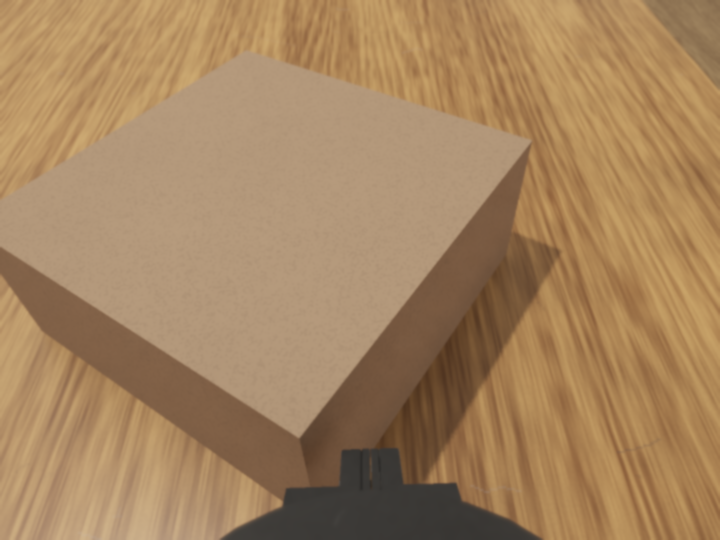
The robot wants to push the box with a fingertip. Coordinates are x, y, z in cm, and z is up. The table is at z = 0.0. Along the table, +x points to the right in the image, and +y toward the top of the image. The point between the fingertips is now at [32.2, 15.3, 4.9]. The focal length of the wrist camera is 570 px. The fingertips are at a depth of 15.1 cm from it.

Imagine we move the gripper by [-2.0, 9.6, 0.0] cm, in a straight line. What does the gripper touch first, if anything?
The box
